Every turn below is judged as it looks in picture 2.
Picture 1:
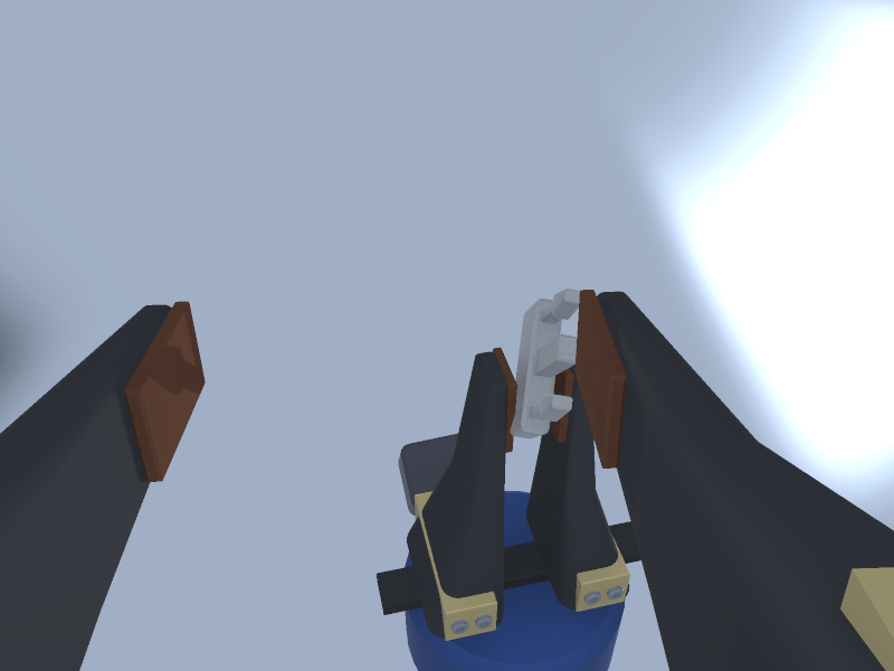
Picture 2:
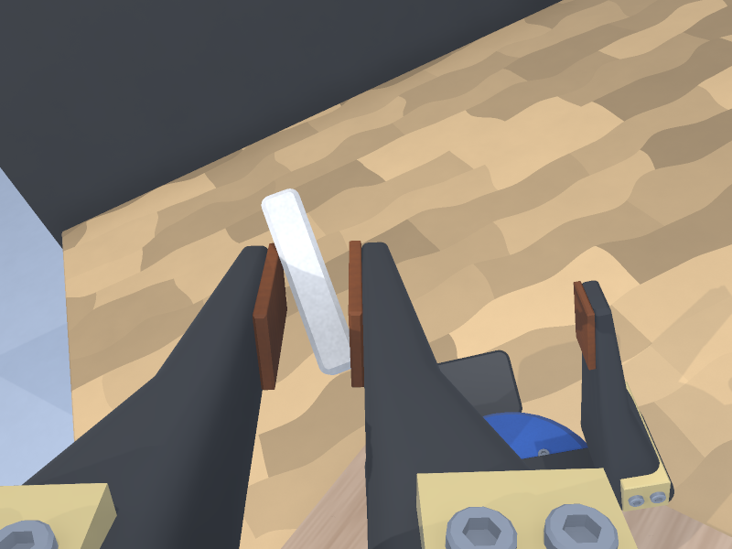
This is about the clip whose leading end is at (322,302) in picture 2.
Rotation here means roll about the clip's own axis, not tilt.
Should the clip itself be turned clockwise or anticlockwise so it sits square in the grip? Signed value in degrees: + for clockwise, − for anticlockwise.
+19
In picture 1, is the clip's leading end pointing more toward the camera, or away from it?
toward
